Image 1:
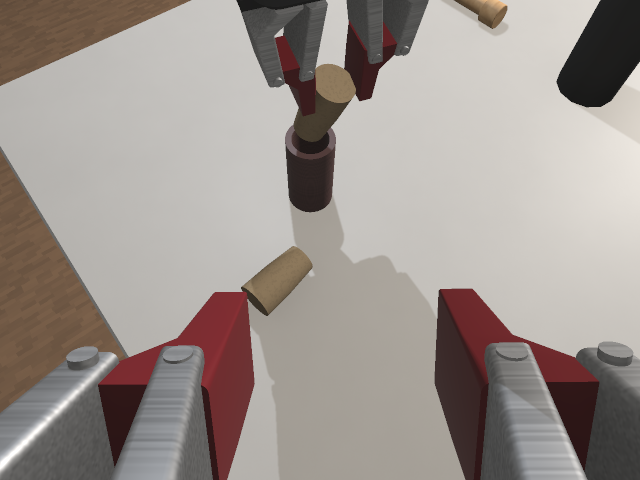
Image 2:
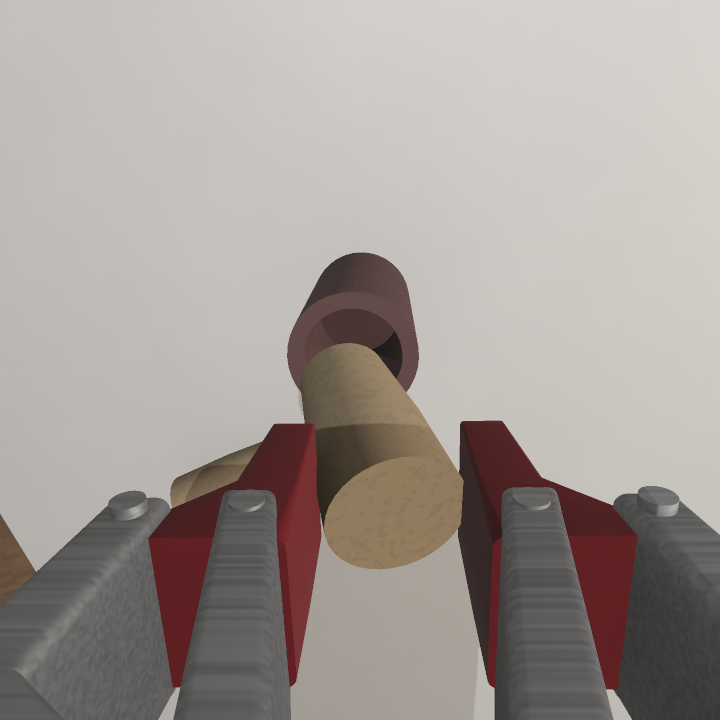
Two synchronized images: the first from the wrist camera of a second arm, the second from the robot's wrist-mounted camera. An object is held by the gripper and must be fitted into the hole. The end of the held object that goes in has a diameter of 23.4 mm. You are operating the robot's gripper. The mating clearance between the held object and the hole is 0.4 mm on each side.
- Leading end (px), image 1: (309, 127)
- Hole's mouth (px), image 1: (310, 138)
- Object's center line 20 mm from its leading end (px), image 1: (320, 108)
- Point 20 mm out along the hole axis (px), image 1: (310, 116)
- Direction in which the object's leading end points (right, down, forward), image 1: [-0.33, 0.35, 0.87]
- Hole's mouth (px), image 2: (352, 356)
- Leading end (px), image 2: (343, 381)
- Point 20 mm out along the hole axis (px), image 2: (348, 386)
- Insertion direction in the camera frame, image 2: [0.04, -0.32, 0.95]
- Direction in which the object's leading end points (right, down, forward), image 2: [-0.23, -0.49, 0.84]
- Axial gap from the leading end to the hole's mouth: 12.7 mm
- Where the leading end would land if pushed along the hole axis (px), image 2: (346, 363)
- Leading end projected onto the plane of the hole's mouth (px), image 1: (309, 141)

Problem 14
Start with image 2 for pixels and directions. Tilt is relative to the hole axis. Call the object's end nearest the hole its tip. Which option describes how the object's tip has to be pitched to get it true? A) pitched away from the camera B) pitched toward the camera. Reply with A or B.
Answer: A

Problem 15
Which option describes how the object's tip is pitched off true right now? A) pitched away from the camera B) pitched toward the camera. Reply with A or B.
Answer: B

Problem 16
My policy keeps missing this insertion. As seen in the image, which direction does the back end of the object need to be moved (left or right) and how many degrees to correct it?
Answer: Left, 17 degrees

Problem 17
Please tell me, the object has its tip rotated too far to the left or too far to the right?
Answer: Too far to the left.

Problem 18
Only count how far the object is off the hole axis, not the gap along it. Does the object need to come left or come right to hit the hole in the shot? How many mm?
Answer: Right, 1.1 mm

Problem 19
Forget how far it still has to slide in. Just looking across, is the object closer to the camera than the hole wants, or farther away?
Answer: farther away

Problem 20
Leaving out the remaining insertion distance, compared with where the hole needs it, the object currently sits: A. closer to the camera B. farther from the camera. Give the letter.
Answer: B
